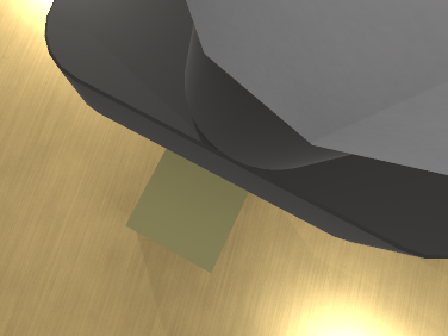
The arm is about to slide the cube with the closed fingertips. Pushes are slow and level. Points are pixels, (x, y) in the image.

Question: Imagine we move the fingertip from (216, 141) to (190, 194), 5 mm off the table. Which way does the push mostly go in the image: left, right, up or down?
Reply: down

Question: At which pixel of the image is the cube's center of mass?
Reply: (186, 204)

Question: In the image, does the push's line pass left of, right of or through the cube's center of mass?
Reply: Through it

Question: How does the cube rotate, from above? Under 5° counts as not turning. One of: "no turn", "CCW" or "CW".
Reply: no turn
